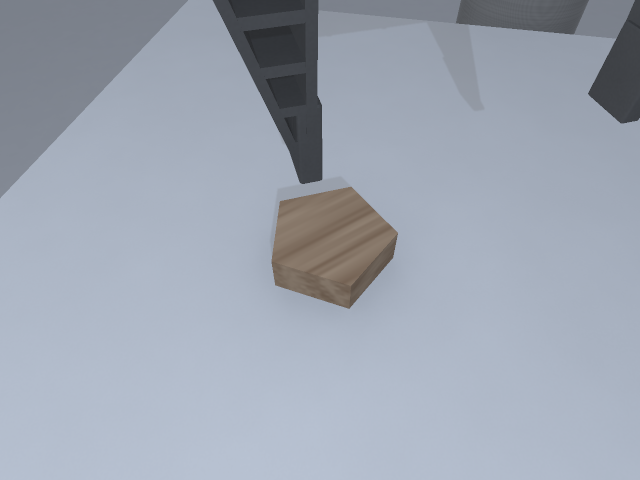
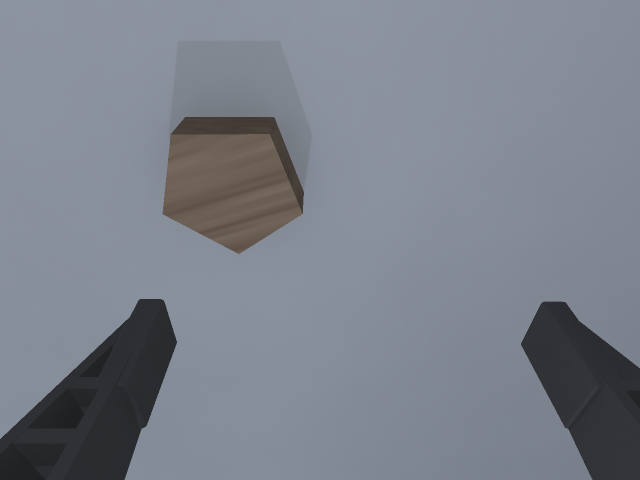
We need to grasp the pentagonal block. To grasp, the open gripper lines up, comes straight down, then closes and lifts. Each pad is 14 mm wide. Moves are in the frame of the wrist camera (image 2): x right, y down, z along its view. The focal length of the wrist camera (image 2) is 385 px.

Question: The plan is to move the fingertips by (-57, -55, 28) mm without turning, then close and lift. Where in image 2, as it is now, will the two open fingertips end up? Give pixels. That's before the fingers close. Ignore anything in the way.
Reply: (31, 138) and (314, 141)

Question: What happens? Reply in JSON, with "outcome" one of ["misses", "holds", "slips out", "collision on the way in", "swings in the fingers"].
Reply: {"outcome": "holds"}
